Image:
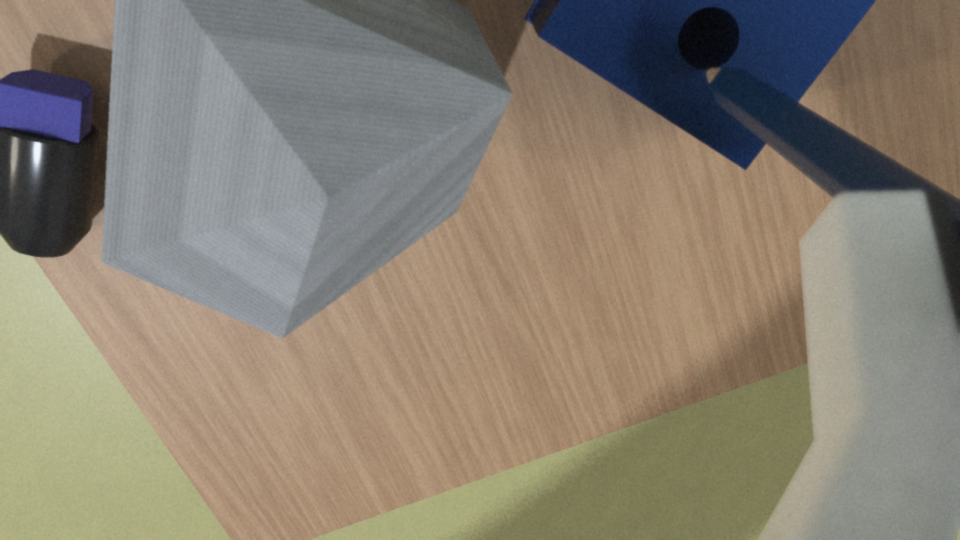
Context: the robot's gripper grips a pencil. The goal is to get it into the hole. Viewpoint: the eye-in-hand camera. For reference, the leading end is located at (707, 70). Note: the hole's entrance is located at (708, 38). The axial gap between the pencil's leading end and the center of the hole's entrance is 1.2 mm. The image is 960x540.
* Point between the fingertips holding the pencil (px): (953, 217)
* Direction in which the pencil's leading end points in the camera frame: [0.00, -0.40, 0.92]
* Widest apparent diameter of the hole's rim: 66 px
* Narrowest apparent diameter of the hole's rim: 58 px
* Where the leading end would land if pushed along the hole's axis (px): (705, 69)
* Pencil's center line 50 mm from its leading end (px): (795, 132)
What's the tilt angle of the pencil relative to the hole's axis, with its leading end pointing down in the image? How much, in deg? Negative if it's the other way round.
0
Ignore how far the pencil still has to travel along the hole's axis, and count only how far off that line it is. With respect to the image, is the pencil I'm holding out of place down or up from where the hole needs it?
down
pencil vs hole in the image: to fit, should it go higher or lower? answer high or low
high
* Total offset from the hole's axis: 5.9 mm
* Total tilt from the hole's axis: 0 degrees
